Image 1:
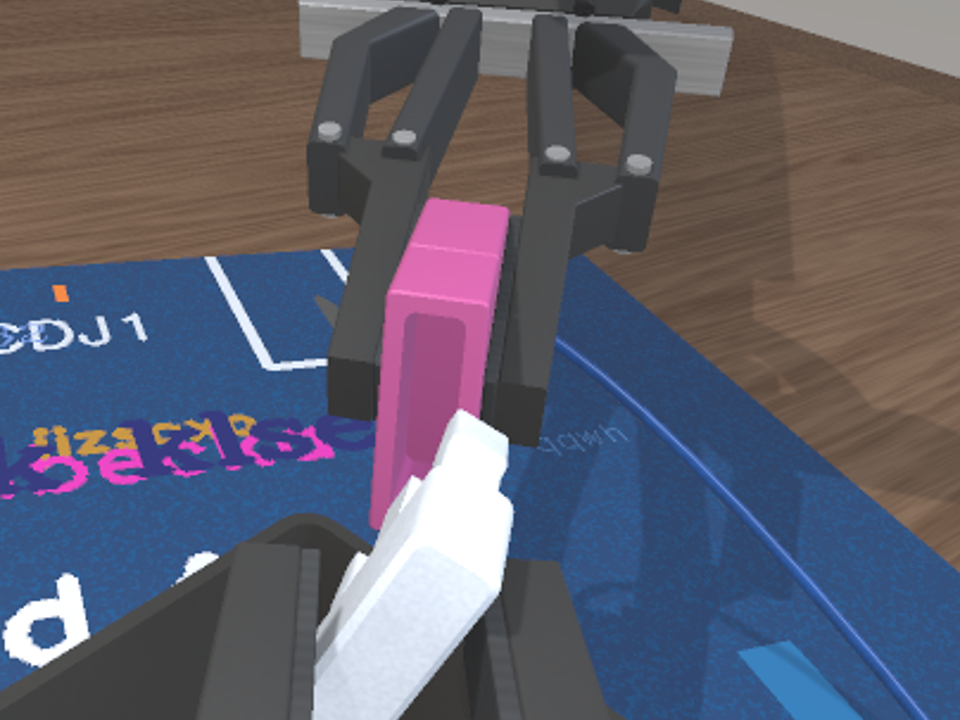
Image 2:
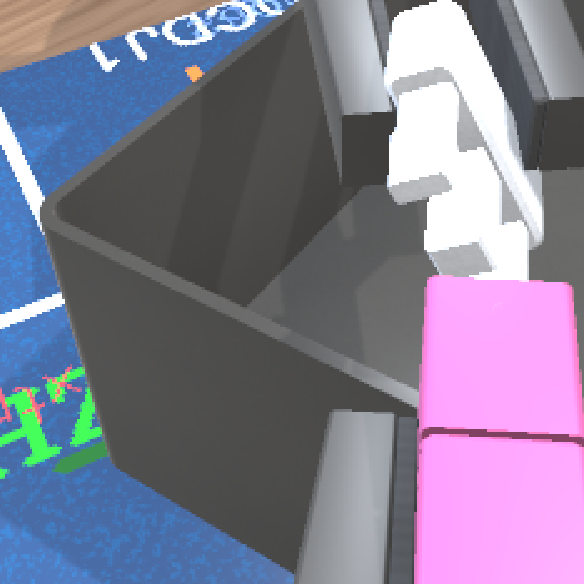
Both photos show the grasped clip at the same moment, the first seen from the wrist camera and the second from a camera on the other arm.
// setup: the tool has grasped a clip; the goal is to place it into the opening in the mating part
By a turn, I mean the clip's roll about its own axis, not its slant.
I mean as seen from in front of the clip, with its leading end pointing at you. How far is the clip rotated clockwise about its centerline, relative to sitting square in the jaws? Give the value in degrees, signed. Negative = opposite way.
-25

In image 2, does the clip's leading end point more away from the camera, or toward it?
toward

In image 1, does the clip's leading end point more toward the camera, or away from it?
away
